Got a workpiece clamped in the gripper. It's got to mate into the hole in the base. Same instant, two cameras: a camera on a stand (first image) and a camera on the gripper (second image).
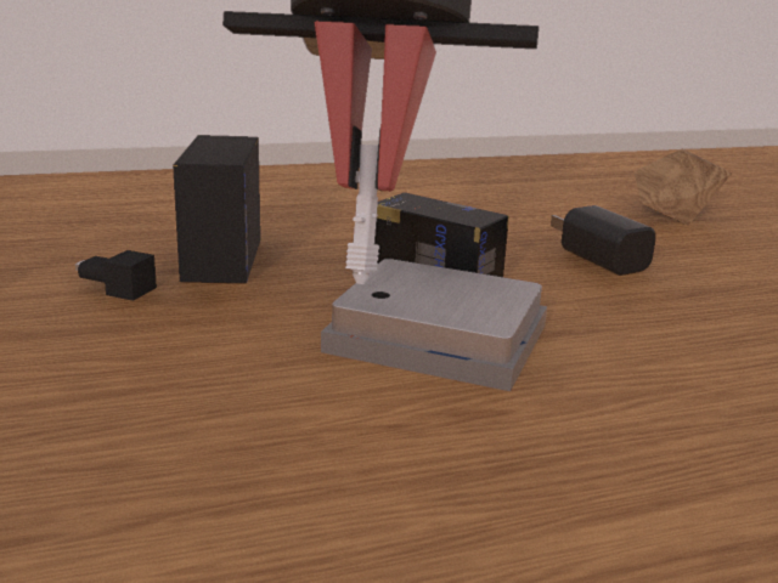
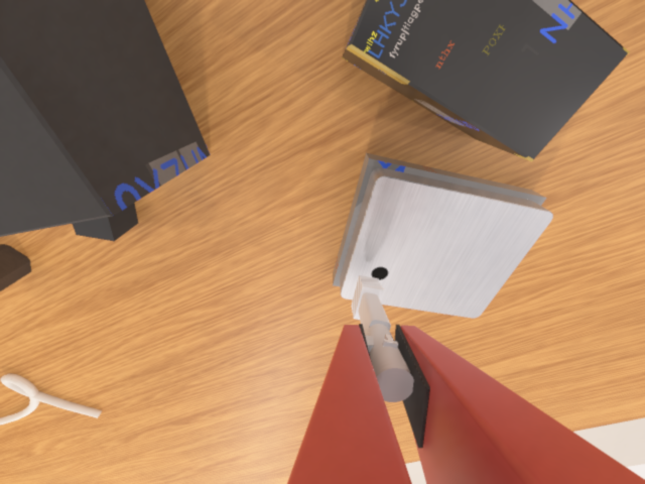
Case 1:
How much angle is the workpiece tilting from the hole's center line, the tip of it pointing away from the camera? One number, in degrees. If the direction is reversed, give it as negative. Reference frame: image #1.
-19
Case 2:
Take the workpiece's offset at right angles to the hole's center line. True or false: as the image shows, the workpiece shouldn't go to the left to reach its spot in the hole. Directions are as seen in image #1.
True
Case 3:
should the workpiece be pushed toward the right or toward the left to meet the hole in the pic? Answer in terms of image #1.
toward the right
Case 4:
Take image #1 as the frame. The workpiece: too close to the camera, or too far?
Too close
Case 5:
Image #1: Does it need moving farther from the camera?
Yes.
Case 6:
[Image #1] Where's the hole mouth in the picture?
[380, 295]
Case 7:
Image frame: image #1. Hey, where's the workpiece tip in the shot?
[360, 283]
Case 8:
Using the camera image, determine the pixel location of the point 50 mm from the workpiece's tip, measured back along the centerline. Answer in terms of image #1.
[371, 153]
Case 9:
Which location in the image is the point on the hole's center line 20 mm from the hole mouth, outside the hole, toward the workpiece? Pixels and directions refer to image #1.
[382, 246]
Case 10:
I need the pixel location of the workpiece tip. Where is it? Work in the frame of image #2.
[362, 287]
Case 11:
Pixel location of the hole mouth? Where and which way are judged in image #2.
[379, 273]
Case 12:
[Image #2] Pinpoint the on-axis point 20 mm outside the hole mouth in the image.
[389, 308]
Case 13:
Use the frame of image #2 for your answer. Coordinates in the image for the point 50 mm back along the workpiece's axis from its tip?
[390, 375]
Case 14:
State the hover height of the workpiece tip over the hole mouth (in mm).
5 mm
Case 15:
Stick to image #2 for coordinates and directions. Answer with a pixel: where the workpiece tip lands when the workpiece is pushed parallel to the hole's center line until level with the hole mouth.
[361, 279]
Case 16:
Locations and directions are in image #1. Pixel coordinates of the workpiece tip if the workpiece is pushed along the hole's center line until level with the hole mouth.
[360, 296]
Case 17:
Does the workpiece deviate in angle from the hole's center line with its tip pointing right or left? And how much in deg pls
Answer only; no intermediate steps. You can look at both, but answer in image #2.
left, 4°
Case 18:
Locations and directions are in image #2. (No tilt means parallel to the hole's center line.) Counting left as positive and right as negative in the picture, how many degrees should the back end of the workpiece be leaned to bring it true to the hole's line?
4°
